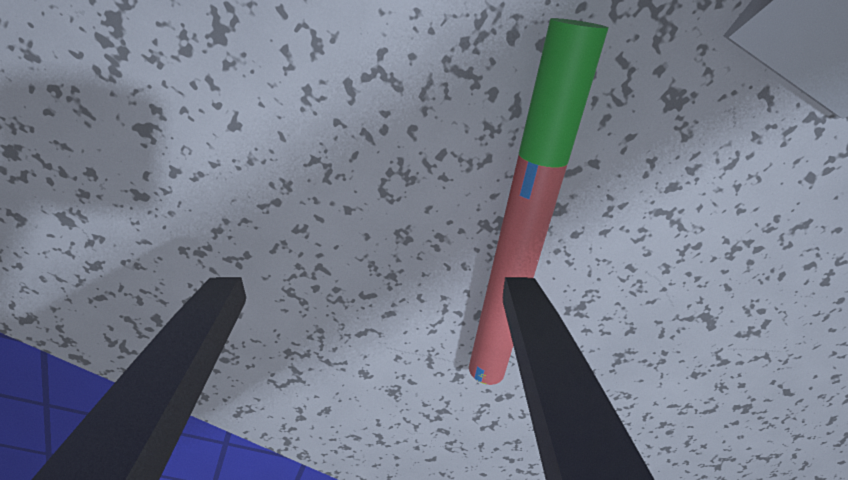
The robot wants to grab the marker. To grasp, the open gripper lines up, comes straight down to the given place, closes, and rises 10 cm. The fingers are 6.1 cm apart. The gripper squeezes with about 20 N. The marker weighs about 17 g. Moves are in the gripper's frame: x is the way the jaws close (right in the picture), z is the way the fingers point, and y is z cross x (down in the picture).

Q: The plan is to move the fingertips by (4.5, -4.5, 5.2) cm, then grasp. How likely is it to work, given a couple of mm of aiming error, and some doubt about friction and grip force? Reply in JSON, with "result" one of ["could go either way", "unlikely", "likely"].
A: {"result": "could go either way"}

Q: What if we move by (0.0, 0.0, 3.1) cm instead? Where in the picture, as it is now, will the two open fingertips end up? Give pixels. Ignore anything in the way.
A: (278, 221) and (486, 221)

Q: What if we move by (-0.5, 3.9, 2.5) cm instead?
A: (276, 333) and (463, 333)
